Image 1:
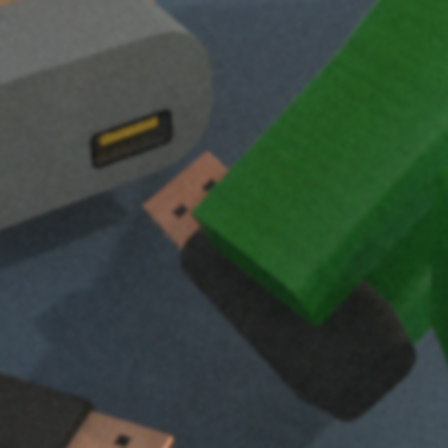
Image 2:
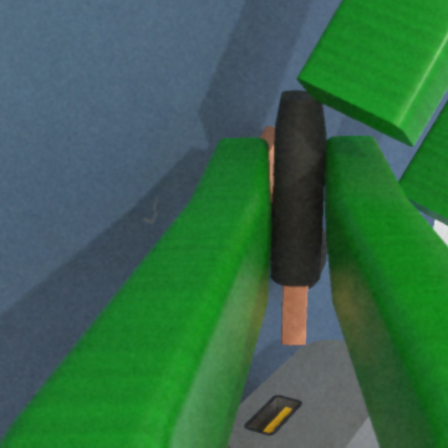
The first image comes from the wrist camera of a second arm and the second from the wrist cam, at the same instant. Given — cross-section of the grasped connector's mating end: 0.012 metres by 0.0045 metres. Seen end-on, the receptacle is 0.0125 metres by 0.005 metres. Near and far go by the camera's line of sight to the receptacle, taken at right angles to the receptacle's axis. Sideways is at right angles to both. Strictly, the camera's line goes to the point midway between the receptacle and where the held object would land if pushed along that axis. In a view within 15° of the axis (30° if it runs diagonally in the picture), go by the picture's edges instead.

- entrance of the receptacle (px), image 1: (132, 138)
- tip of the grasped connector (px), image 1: (180, 186)
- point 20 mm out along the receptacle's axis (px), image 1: (200, 207)
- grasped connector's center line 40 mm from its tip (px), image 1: (349, 355)
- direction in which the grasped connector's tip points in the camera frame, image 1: [-0.54, -0.51, 0.67]
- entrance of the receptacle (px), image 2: (273, 414)
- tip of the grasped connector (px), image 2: (293, 331)
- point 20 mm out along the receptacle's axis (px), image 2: (276, 318)
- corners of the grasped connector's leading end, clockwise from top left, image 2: (281, 317), (304, 318), (305, 346), (281, 345)
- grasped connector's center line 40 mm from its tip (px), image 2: (300, 124)
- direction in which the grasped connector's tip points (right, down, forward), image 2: [-0.04, 0.97, 0.22]
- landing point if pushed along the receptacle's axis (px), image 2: (290, 413)
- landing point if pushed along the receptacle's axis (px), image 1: (121, 127)

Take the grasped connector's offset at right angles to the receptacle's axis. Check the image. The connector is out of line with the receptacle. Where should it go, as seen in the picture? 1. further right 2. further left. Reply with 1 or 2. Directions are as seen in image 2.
2

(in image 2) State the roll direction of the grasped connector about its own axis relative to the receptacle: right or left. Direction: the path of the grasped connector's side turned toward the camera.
right

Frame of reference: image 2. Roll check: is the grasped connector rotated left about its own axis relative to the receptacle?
no

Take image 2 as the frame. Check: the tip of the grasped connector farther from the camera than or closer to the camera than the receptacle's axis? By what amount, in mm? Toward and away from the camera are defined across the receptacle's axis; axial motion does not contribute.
0 mm

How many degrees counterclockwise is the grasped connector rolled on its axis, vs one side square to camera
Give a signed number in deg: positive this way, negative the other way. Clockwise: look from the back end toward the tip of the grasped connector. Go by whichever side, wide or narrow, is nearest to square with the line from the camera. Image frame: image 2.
1

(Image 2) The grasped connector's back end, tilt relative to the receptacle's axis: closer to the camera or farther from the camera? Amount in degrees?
0 deg
